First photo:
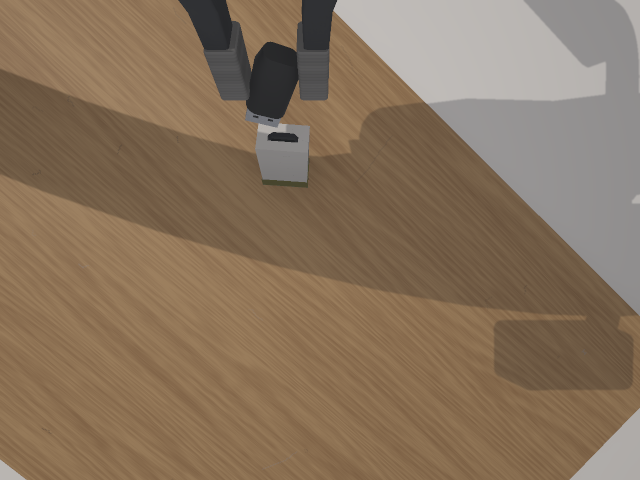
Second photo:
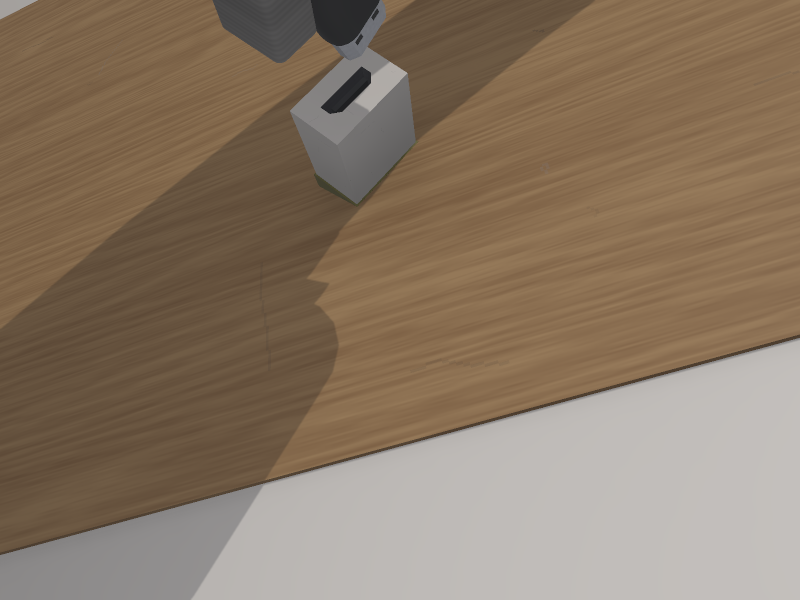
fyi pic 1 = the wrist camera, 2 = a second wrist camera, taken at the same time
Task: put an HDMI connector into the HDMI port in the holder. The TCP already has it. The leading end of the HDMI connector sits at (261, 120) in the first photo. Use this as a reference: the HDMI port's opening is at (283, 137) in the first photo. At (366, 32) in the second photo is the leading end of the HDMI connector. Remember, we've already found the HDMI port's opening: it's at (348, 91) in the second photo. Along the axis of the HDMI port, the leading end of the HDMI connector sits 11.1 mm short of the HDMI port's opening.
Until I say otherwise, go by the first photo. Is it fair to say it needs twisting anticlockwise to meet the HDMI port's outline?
No
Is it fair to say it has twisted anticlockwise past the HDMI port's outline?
Yes
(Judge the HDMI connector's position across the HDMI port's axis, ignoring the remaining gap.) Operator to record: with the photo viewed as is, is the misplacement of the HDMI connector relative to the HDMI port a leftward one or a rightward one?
Leftward
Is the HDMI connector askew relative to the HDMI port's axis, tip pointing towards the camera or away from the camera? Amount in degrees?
Away, 5°
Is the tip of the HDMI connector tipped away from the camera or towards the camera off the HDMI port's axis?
Away
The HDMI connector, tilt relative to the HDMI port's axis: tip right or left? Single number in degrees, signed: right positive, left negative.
-17
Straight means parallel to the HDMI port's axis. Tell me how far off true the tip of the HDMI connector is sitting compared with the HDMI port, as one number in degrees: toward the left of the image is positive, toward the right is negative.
17°
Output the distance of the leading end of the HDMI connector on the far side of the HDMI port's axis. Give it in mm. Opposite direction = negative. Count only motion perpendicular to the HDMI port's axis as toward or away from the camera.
2
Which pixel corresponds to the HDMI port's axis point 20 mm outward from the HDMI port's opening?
(280, 106)
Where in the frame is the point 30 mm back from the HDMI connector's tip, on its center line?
(277, 68)
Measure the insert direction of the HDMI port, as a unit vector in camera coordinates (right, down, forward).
[-0.06, 0.31, 0.95]
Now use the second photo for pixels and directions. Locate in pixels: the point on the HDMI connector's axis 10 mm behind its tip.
(348, 7)
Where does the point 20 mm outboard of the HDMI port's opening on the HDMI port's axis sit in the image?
(332, 28)
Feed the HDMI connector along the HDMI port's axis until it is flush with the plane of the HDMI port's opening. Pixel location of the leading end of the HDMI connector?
(372, 67)
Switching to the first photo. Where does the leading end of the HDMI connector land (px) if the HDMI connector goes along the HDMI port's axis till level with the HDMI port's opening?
(264, 136)
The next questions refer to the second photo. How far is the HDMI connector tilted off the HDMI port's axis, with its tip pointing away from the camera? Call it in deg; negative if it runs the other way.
10
